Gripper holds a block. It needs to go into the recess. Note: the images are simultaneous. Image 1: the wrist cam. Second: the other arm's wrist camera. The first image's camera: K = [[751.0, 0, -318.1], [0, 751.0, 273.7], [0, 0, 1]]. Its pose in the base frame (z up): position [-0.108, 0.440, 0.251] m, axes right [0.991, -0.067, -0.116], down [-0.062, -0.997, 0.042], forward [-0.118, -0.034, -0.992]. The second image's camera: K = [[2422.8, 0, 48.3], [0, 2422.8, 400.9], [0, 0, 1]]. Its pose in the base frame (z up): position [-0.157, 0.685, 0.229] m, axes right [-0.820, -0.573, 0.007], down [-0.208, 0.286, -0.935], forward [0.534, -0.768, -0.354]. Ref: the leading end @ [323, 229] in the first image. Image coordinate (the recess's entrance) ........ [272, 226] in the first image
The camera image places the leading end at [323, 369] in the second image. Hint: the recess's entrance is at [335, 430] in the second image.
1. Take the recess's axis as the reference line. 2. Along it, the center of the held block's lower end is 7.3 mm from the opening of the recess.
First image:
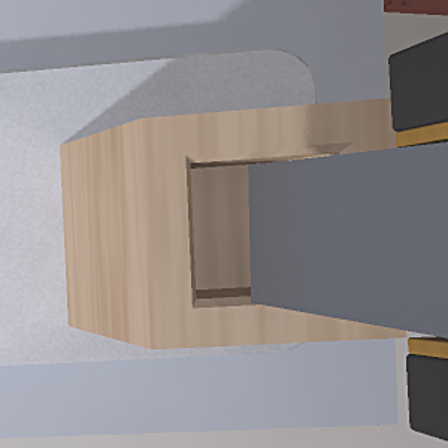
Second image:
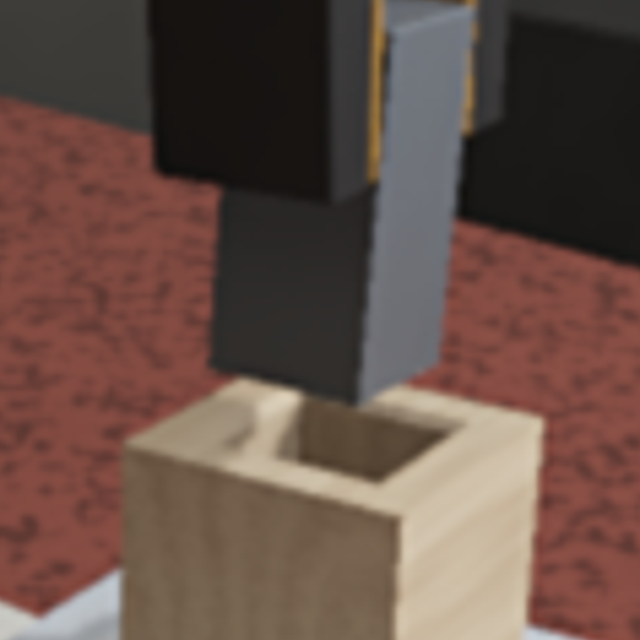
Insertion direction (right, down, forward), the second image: [-0.01, 0.94, 0.35]
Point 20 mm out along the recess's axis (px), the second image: [344, 275]
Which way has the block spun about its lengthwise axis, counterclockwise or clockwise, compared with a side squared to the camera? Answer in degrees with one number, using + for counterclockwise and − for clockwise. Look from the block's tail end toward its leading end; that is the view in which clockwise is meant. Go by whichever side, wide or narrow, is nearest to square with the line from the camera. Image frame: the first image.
5
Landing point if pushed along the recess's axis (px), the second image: [320, 424]
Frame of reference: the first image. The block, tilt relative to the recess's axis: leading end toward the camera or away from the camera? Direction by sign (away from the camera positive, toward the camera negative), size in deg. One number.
1
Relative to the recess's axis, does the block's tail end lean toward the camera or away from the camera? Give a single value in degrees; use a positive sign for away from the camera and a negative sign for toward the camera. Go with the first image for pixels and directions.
-1
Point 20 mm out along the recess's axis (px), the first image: [371, 223]
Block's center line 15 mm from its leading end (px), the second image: [333, 251]
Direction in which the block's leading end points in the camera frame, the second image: [-0.04, 0.94, 0.34]
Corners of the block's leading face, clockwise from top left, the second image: [211, 371], [292, 332], [432, 366], [356, 408]
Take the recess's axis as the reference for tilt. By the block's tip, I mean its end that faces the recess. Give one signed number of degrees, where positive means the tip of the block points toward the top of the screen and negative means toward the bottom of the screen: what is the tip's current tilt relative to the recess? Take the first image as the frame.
2
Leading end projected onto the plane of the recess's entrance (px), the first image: [290, 230]
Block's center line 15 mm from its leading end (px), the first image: [405, 231]
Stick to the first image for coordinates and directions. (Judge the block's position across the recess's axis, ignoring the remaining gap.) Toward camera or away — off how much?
2.6 mm away from the camera.
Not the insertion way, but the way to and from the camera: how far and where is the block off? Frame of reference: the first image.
2.6 mm too far from the camera
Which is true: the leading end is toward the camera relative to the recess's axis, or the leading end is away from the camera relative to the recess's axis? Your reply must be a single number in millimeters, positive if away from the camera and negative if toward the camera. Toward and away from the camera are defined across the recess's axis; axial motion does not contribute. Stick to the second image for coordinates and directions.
1.9
